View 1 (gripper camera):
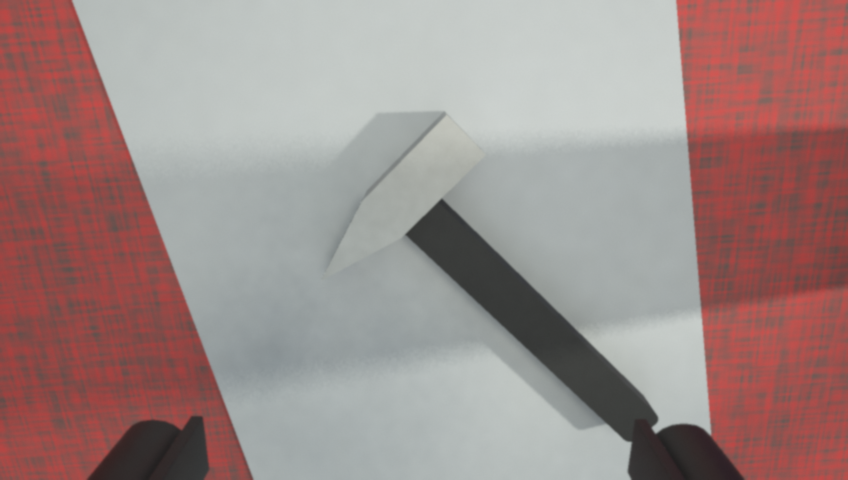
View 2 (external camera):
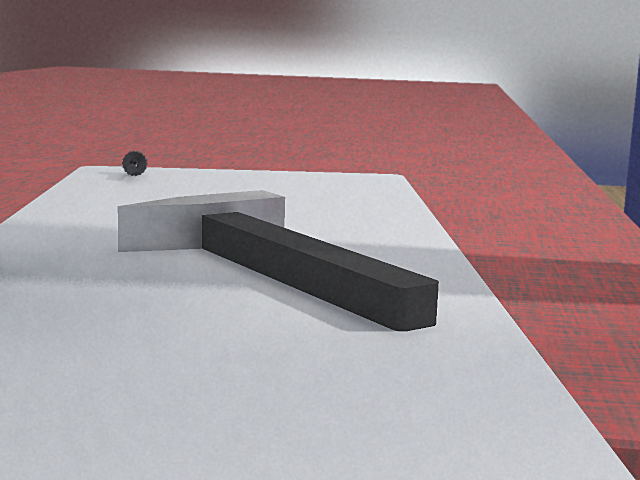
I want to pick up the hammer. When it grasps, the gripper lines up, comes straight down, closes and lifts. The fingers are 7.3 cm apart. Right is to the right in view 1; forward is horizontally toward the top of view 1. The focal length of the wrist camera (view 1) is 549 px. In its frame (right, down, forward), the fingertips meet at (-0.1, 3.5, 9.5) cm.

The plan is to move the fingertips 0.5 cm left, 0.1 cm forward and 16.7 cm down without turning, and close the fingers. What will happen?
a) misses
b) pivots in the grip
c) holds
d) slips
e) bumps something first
c
